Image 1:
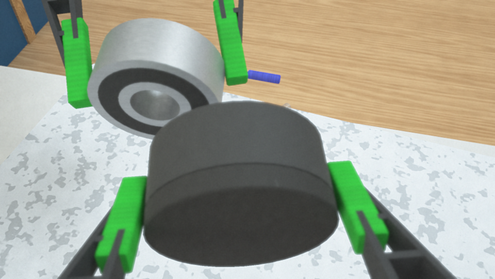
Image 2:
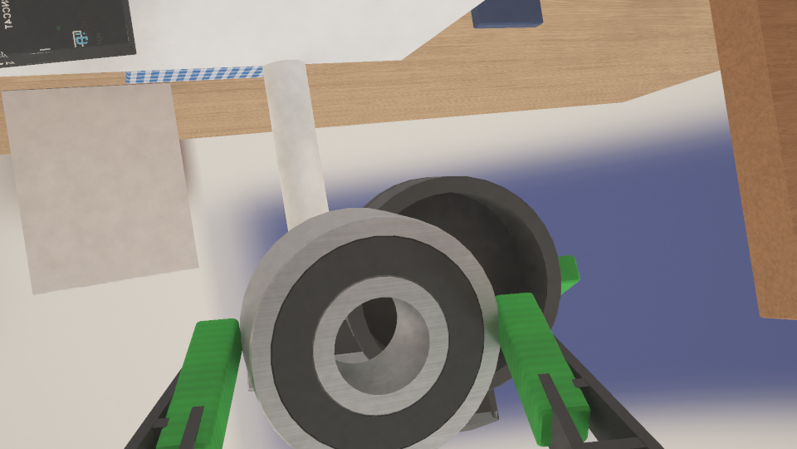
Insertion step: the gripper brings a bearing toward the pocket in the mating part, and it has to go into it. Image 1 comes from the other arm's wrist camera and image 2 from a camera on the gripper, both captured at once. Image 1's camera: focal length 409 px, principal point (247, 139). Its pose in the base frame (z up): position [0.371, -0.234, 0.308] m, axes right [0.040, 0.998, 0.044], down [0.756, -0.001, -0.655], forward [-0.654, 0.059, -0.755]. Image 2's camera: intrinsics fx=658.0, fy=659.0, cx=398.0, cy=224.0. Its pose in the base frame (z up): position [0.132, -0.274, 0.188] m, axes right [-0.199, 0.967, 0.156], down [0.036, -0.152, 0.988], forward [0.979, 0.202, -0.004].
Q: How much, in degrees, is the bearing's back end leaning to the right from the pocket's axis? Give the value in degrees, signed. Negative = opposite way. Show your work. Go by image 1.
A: Leading end at (155, 106)
10 mm back along its center line: (160, 84)
If it were straight, that would be at (156, 85)
The difference has a component of 3.7 px to the right
At about 2.77 px/mm, that's 3.7 / 2.77 = 1.3 mm
Its back end leans asin(1.3 / 10) = 7° that way, so its leading end points to the left
Answer: 7
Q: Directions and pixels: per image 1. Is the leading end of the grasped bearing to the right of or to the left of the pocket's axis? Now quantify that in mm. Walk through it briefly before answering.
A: Leading end at (155, 106), pocket at (236, 156)
Gap along the axis ≈ 23.5 mm
Pushed straight in, it lands at (151, 162)
Its miss has a component of 85.7 px to the left
Scale that way ≈ 3.13 px/mm
Offset = 85.7 / 3.13 = 27.4 mm
Answer: left, 27.4 mm
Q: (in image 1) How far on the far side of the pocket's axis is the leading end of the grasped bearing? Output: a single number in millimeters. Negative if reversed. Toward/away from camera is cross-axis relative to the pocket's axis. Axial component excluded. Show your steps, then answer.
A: Image 1: leading end at (155, 106), pocket at (236, 156)
Image 2: leading end at (356, 321), pocket at (456, 288)
Let g be the gap along the axis, d the offset away from image 1's camera, and s the offset to the right in image 1
s ≈ -27.3 mm
In image 1 it looks 19.8 mm out along the axis: 0.84 g - 0.54 d - 0.07 s = 19.8
In image 2 it looks 16.2 mm across the axis (down is positive): -0.74 d - 0.68 s = 16.2
Solving: g = 23.4 mm, d = 3.2 mm
Answer: 3.2
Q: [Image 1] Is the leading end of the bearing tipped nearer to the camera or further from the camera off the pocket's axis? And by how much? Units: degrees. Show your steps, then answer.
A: Leading end at (155, 106)
10 mm back along its center line: (160, 84)
If it were straight, that would be at (156, 85)
The difference has a component of 1.2 px nearer to the camera
At about 1.9 px/mm, that's 1.2 / 1.9 = 0.6 mm
Its back end leans asin(0.6 / 10) = 3° that way, so its leading end points further from the camera
Answer: further, 3°
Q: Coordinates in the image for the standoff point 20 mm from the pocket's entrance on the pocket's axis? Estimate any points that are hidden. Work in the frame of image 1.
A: (233, 108)
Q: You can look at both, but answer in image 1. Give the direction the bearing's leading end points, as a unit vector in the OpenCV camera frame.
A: [-0.06, 0.84, -0.54]
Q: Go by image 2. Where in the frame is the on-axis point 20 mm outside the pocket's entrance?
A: (480, 302)
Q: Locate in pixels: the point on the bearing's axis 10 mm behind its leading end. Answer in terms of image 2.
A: (369, 333)
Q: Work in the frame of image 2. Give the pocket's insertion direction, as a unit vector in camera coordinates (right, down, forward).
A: [-0.17, -0.06, 0.98]
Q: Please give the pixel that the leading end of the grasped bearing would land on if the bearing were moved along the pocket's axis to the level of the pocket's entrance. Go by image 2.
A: (345, 301)
